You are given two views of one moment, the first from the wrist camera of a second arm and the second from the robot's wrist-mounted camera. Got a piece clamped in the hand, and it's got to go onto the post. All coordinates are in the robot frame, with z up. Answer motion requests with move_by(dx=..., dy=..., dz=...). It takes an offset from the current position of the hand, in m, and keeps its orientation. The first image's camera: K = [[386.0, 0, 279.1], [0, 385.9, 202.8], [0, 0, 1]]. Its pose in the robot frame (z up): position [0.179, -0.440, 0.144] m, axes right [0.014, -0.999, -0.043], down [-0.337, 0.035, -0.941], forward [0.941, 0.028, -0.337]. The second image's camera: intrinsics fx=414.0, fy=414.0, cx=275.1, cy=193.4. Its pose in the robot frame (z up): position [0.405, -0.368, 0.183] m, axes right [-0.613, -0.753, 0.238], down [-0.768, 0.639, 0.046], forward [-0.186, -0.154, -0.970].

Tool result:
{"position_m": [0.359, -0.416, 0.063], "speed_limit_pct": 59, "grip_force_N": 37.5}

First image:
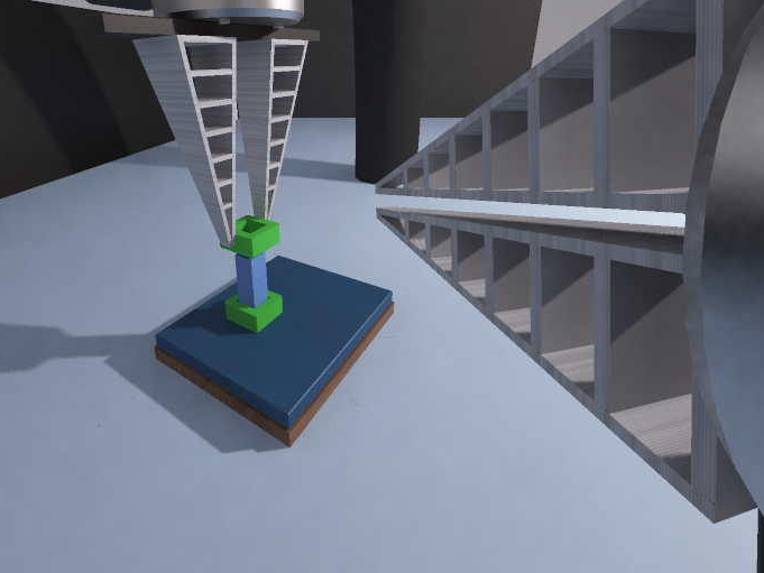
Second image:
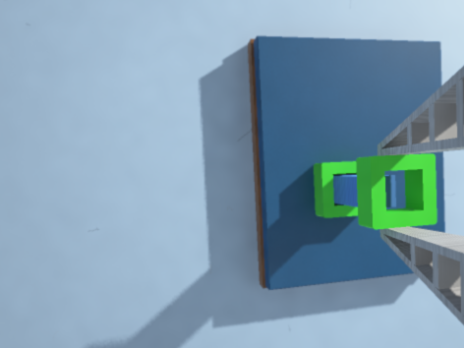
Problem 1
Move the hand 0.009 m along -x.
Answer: move_by(dx=-0.009, dy=0.000, dz=0.000)
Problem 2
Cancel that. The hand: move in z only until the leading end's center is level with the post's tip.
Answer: move_by(dx=0.000, dy=0.000, dz=-0.005)
